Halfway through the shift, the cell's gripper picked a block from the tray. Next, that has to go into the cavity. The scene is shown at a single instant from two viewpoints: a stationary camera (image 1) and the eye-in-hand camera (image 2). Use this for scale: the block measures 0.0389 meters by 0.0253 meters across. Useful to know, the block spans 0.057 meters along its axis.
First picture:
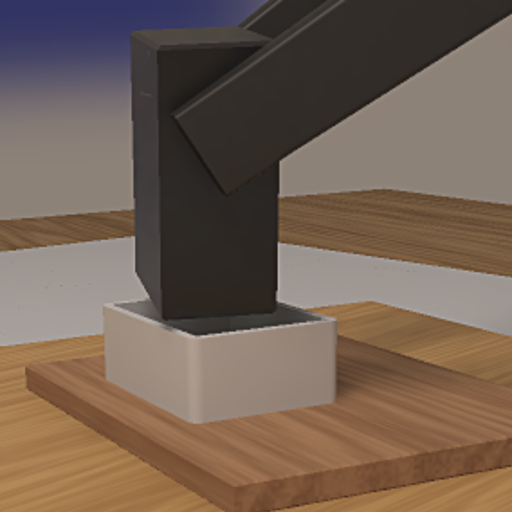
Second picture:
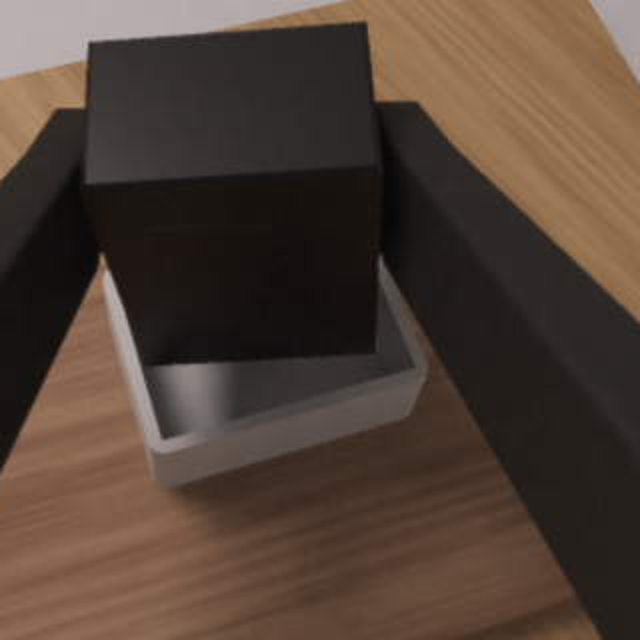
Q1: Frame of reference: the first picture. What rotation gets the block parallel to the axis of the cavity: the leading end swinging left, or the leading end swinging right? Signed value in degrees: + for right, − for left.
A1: 1.0

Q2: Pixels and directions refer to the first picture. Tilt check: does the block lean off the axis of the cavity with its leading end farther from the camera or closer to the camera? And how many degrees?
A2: Farther, 6.0°

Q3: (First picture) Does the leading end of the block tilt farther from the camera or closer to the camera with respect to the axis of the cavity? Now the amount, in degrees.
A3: Farther, 6.0°

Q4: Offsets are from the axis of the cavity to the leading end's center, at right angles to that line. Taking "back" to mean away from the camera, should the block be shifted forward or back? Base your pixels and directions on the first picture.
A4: back

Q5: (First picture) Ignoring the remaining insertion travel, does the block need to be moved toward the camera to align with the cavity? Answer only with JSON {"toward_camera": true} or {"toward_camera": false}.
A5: {"toward_camera": false}

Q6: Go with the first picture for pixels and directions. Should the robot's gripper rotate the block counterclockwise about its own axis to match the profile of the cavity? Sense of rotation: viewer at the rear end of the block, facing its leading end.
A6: Yes

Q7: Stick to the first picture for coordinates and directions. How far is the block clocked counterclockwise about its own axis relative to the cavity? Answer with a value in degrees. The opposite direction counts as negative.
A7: -16.0
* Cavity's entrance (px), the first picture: (214, 311)
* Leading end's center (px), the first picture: (202, 294)
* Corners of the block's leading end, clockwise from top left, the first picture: (139, 276), (235, 270), (271, 313), (164, 320)
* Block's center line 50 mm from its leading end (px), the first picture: (201, 69)
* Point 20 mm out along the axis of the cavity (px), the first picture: (212, 224)
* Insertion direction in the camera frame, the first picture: [0.04, 0.96, 0.27]
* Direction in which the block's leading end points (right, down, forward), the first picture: [0.03, 0.93, 0.37]
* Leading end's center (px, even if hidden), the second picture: (257, 296)
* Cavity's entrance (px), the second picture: (262, 322)
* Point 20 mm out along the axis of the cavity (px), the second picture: (267, 268)
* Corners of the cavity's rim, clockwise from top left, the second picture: (114, 278), (352, 216), (416, 367), (162, 440)
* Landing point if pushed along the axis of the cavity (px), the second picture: (256, 307)
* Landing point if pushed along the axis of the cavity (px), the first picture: (202, 313)
